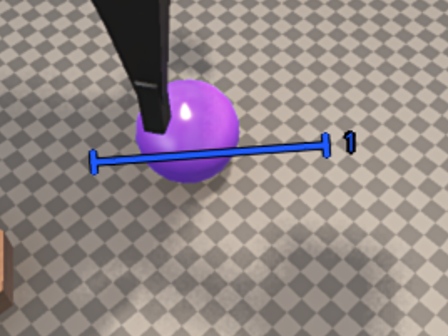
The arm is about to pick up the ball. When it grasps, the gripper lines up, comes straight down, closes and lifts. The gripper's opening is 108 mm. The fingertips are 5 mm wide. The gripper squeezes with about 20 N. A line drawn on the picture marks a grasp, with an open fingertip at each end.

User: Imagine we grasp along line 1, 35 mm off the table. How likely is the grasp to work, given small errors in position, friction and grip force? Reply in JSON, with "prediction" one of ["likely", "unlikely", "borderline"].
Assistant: {"prediction": "unlikely"}
